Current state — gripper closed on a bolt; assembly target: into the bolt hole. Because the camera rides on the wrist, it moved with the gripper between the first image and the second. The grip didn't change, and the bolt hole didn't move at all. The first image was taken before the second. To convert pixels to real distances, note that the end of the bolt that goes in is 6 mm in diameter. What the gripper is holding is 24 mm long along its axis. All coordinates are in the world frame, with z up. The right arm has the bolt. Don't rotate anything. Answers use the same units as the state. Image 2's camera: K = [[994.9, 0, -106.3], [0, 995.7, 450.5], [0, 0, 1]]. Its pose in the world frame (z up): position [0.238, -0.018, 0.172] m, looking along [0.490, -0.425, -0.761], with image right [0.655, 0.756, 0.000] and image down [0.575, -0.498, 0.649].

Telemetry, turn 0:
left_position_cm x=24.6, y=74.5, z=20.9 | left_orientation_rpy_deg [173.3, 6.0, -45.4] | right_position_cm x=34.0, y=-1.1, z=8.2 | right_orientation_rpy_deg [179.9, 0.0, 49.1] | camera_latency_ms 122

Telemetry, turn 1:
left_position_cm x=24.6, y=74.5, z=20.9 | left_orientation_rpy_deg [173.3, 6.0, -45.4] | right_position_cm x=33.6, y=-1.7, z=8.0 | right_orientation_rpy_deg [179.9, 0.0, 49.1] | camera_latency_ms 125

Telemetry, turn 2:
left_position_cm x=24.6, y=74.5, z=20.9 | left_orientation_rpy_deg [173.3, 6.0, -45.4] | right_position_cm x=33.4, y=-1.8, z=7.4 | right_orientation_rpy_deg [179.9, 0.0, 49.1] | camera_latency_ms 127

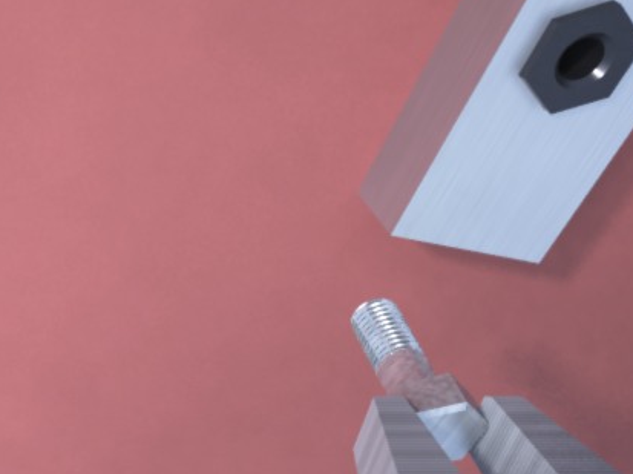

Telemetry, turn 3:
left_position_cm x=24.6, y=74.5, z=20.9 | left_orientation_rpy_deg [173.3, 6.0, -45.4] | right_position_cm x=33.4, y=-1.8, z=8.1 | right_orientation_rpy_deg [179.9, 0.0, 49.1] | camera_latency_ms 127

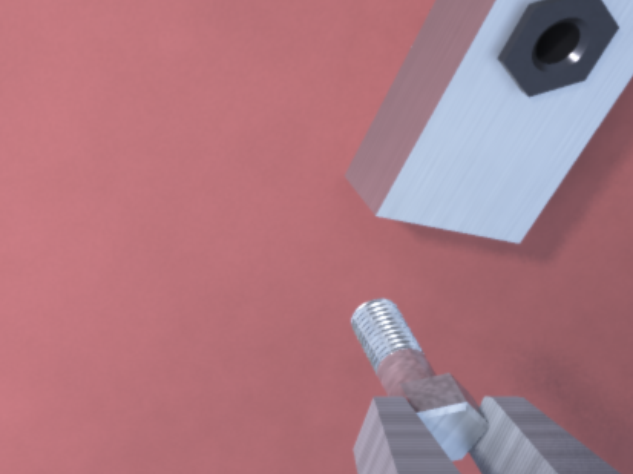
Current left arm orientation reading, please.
[173.3, 6.0, -45.4]

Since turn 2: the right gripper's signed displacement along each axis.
x=0.0, y=0.0, z=0.7

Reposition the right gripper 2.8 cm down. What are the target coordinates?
x=33.4, y=-1.8, z=5.3

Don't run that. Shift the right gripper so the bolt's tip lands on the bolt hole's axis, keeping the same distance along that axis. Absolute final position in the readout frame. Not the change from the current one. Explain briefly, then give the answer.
Now at x=33.4, y=-1.8, z=8.1
Move by x=0.9, y=4.2, z=0.0
x: 33.4 + 0.9 = 34.3
y: -1.8 + 4.2 = 2.4
z: 8.1 + 0.0 = 8.1
Answer: x=34.3, y=2.4, z=8.1
